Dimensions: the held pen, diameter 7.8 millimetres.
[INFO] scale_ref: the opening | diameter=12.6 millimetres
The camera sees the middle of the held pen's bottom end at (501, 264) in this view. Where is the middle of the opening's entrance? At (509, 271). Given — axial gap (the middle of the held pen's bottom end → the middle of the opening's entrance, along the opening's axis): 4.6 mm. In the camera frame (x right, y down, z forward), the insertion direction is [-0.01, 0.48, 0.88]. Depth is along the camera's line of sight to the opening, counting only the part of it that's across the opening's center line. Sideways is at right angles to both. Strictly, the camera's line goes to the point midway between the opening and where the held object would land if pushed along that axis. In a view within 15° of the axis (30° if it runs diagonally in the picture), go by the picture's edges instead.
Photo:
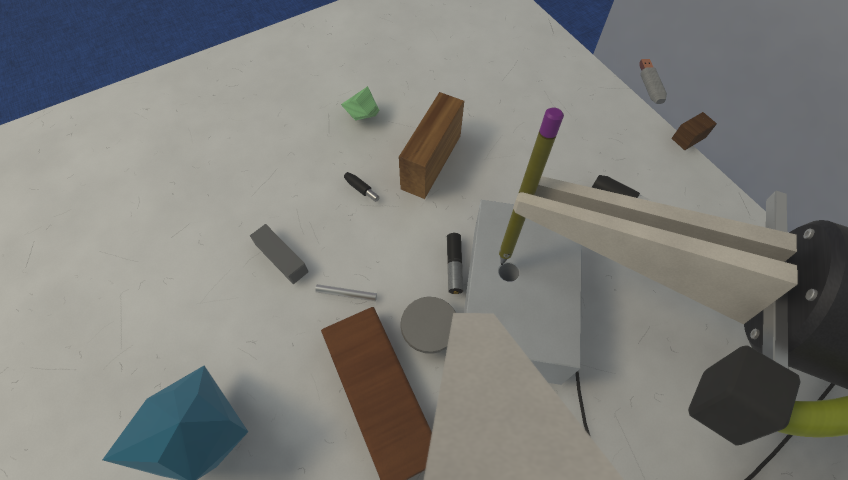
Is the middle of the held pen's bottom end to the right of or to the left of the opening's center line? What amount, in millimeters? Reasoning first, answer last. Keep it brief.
Bottom at (501, 264), opening at (509, 271)
Gap along the axis ≈ 4.6 mm
Pushed straight in, it lands at (500, 267)
Its miss has a component of 9.6 px to the left
Scale that way ≈ 1.64 px/mm
Offset = 9.6 / 1.64 = 5.9 mm
Final answer: 5.9 mm left
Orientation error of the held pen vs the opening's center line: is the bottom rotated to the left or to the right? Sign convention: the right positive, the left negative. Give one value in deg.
0
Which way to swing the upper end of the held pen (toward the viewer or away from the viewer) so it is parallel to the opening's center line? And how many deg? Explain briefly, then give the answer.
Bottom at (501, 264)
50 mm back along its center line: (519, 214)
If it were straight, that would be at (515, 223)
The difference has a component of 10.5 px away from the viewer
At about 1.6 px/mm, that's 10.5 / 1.6 = 6.6 mm
Its upper end leans asin(6.6 / 50) = 8° that way, so its bottom points toward the viewer
Final answer: 8° toward
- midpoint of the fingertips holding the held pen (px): (519, 191)
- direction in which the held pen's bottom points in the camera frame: [-0.06, 0.58, 0.81]
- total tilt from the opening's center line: 8°
